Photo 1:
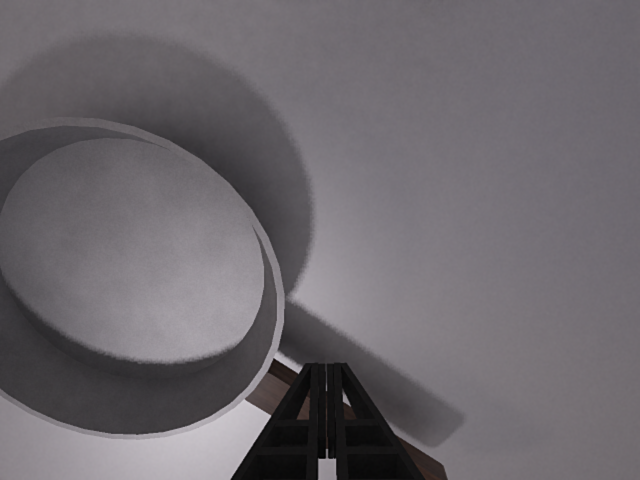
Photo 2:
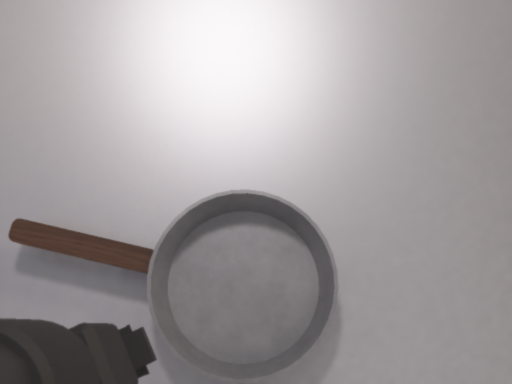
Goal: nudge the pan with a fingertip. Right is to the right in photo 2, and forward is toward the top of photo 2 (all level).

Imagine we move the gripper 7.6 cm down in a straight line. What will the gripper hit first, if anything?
Nothing
